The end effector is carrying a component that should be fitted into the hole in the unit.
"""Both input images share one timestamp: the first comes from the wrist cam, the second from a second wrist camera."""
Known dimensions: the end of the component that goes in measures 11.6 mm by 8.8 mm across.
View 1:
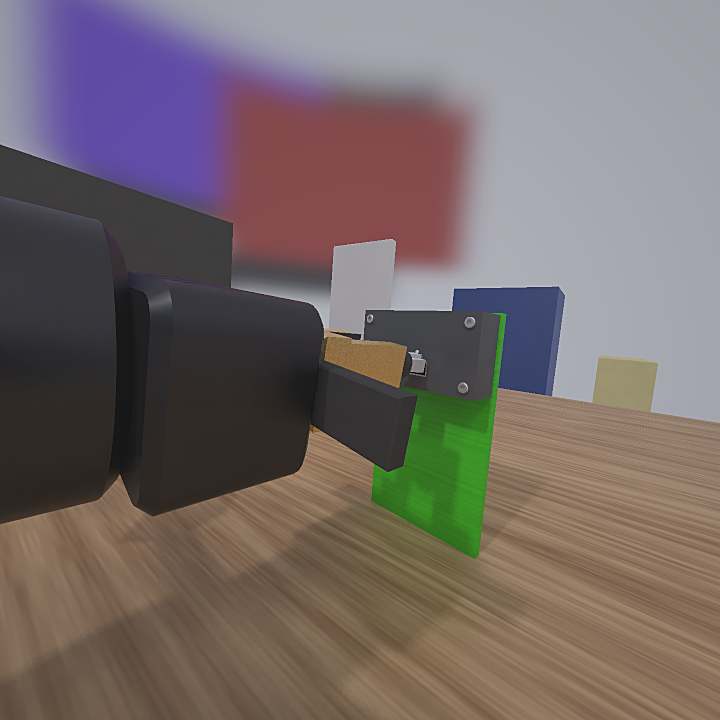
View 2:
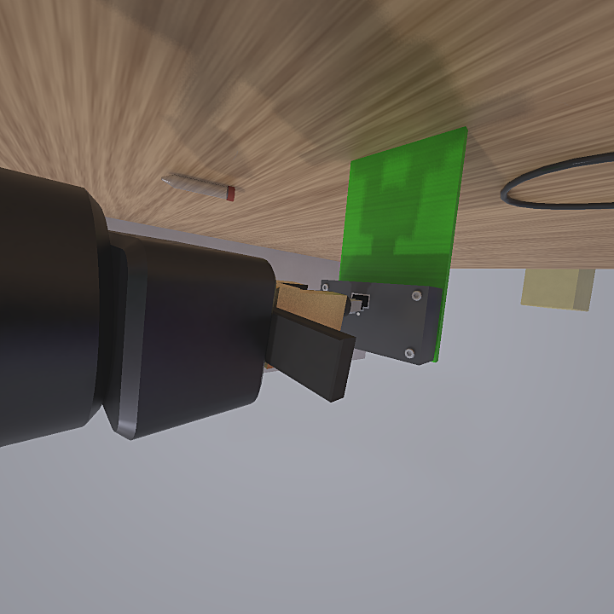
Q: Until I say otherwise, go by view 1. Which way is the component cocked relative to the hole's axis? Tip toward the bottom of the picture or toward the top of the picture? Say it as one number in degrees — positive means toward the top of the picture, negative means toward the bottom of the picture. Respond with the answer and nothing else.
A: -3
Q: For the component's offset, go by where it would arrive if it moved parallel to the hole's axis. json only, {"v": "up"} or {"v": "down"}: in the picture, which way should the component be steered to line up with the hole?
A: {"v": "down"}
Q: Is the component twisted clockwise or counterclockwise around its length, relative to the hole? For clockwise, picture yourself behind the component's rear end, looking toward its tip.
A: clockwise
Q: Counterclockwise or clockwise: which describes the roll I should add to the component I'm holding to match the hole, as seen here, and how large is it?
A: Counterclockwise, 7°.
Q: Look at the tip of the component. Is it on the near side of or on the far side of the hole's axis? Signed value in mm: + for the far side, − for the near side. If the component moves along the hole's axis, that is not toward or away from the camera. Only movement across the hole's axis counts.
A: -2.5
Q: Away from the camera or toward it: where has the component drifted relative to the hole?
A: Toward it
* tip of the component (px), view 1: [416, 363]
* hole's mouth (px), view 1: [416, 367]
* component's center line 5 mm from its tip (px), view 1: [410, 363]
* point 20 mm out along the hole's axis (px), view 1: [393, 368]
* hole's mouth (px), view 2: [360, 300]
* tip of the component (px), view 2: [353, 303]
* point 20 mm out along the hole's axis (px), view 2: [341, 299]
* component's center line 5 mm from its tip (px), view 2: [349, 304]
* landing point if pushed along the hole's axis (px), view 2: [356, 303]
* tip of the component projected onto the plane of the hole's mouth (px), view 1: [419, 363]
